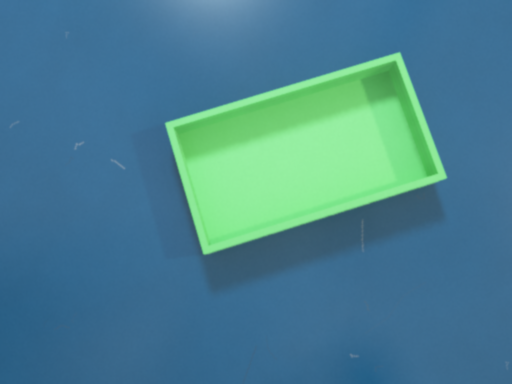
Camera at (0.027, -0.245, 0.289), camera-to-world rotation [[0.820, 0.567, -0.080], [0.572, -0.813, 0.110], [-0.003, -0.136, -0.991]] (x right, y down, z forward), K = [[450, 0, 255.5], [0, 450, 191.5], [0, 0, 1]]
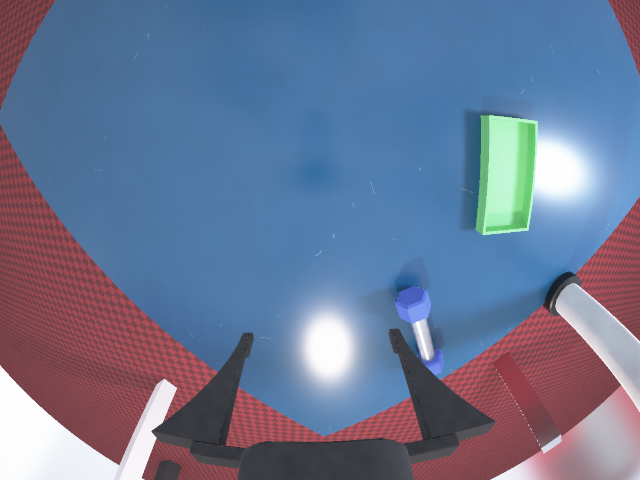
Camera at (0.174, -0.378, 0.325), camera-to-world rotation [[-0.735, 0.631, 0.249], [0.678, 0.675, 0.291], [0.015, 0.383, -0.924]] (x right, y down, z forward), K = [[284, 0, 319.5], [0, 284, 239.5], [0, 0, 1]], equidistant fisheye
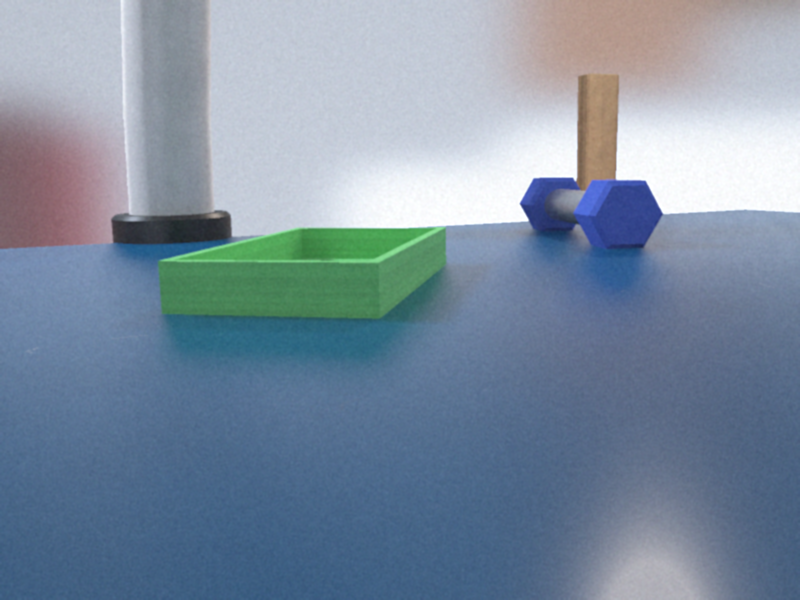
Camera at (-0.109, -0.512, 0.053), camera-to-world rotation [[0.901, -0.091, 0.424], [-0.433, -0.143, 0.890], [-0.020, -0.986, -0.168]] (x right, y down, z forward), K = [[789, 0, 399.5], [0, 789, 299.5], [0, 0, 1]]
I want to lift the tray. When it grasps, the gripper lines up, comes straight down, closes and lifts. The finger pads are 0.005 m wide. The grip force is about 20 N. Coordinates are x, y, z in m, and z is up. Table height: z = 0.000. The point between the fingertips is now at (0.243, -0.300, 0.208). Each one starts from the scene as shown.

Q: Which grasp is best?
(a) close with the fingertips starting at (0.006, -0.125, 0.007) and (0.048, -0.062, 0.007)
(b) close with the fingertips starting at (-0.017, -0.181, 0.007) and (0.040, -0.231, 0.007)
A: (b)

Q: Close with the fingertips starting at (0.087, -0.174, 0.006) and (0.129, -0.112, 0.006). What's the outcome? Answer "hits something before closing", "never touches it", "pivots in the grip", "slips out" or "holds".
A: never touches it

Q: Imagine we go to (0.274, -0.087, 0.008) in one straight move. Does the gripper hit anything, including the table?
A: Yes.

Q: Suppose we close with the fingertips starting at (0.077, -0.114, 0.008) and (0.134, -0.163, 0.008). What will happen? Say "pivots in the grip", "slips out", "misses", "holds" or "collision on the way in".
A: misses

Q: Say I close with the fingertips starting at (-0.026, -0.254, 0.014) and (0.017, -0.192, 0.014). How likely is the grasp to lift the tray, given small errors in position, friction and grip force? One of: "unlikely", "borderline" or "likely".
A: likely

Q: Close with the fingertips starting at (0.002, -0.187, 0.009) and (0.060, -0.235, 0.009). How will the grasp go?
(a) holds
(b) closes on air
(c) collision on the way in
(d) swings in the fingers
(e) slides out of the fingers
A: a
